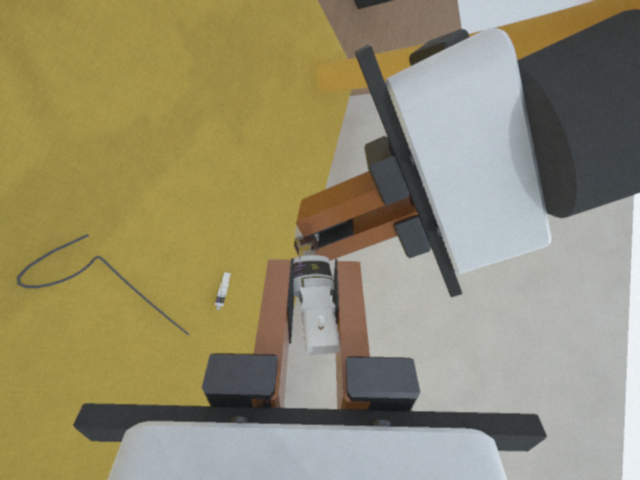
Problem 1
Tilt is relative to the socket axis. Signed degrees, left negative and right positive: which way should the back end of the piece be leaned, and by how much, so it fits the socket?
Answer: -7°
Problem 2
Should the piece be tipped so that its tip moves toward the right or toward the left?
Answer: Its tip should move toward the right.
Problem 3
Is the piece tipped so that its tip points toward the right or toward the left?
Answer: Its tip points toward the left.
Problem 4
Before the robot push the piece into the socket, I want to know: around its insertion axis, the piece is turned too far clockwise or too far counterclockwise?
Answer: Too far clockwise
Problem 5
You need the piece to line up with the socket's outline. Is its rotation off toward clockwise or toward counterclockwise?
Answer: It's off toward clockwise.
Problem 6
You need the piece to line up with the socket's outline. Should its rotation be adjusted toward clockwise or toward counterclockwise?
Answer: It should be adjusted toward counterclockwise.
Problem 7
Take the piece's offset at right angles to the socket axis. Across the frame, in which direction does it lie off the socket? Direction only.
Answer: right
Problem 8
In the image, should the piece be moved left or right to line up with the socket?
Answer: Left
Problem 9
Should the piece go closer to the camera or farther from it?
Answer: Farther
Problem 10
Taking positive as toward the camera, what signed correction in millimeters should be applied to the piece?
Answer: -3.2 mm
